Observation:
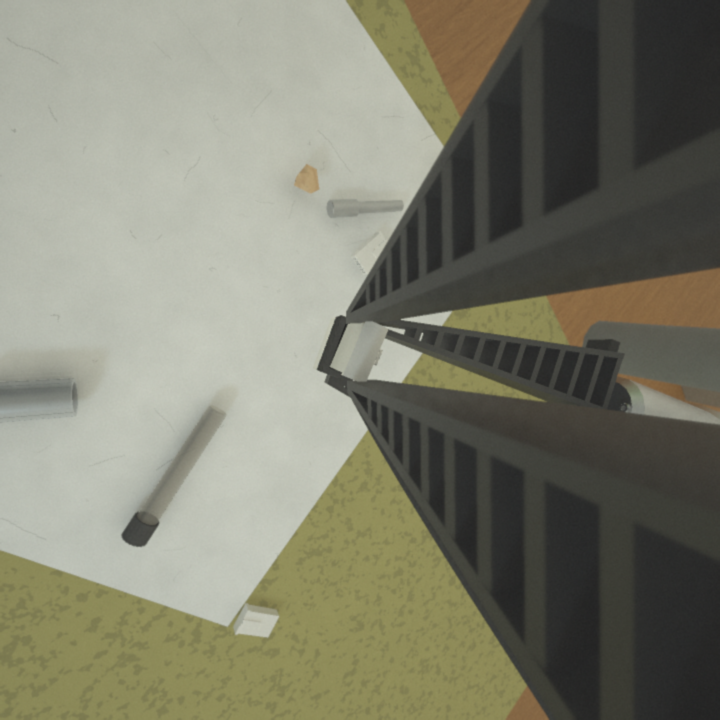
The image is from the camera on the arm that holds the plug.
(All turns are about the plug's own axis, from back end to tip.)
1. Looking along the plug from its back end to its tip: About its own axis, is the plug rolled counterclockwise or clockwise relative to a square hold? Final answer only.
clockwise
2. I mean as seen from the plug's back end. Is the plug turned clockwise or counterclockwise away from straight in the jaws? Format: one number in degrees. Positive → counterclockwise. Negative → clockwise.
-24
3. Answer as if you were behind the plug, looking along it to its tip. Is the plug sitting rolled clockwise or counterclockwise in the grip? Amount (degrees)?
clockwise, 24°
